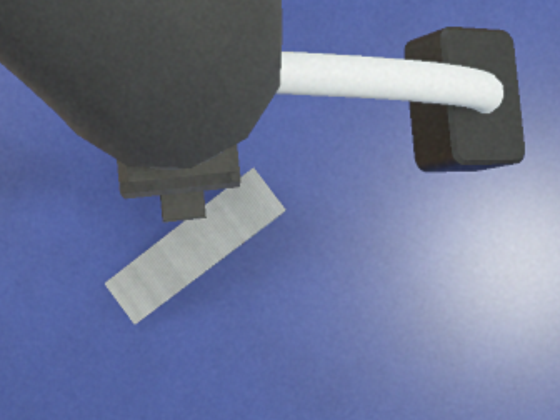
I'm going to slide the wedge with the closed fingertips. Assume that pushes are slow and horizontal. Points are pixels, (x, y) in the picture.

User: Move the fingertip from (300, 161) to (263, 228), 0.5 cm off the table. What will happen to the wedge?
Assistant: It slides, and turns clockwise by about 20° (seen from above).
